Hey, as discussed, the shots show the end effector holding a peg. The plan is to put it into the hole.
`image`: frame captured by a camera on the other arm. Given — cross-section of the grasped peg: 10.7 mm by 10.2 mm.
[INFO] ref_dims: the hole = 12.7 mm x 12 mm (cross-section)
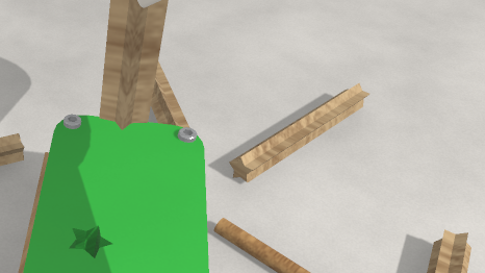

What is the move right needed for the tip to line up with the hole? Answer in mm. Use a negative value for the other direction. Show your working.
Tip at [123, 116], hole at [89, 240]
Gap along the axis ≈ 41.8 mm
Pushed straight in, it lands at [101, 240]
Its miss has a component of 11.6 px right
Scale that way ≈ 3.62 px/mm
Offset = 11.6 / 3.62 = 3.2 mm
=> -3.2
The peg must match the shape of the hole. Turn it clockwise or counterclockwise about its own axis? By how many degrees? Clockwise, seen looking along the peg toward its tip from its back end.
20 degrees counterclockwise
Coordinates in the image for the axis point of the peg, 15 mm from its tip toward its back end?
[132, 53]
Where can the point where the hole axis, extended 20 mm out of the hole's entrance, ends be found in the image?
[97, 187]
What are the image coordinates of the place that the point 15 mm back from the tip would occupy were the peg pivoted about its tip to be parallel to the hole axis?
[135, 55]
